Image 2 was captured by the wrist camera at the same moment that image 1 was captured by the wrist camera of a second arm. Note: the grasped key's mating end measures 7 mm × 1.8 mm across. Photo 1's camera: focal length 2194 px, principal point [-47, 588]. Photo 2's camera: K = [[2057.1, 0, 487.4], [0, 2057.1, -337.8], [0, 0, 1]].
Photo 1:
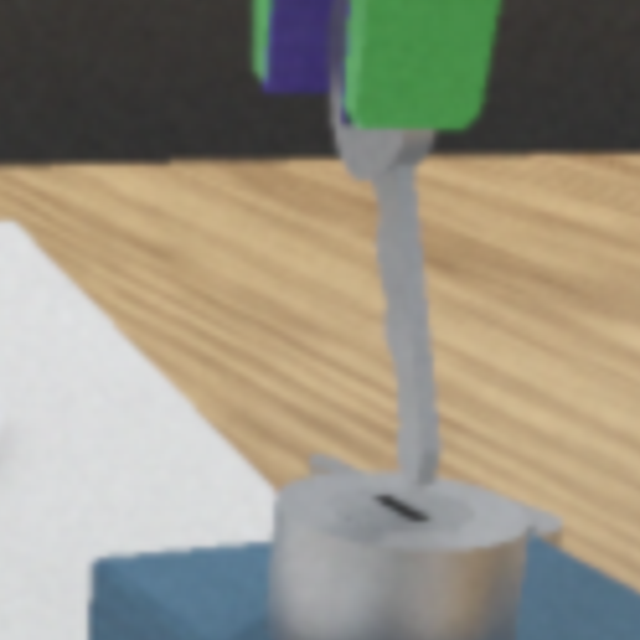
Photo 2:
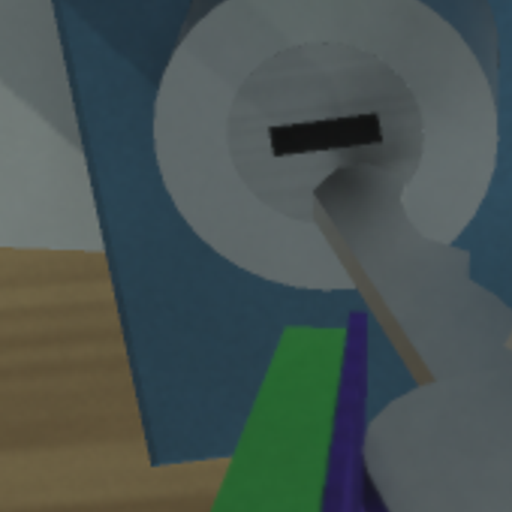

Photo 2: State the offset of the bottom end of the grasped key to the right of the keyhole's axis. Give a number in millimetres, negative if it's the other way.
2.2
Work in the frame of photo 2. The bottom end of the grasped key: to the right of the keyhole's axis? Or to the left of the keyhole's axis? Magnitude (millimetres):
Right, 2.2 mm
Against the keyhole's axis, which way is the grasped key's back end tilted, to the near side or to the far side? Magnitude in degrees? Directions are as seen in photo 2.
Near side, 7.1 deg
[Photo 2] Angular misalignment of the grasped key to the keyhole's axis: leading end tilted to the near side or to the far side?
Far side
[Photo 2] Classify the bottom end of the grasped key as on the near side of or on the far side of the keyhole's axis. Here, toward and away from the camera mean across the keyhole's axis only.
Far side
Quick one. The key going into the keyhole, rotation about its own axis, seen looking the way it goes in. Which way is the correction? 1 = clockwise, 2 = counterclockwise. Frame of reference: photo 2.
2
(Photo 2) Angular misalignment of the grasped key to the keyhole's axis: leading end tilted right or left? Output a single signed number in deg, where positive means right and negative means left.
-19.6
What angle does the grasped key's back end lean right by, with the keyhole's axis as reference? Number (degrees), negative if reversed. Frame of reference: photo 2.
19.6
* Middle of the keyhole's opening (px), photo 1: [401, 508]
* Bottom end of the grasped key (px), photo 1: [420, 486]
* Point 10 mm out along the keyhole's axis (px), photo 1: [412, 401]
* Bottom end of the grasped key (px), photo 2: [352, 178]
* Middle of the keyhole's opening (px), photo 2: [325, 134]
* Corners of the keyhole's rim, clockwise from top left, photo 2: [268, 127], [377, 112], [383, 142], [273, 156]
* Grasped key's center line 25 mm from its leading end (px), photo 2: [481, 361]
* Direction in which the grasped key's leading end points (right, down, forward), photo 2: [-0.34, -0.16, 0.93]
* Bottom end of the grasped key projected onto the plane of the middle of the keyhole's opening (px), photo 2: [353, 168]
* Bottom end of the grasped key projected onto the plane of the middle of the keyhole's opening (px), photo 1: [418, 501]
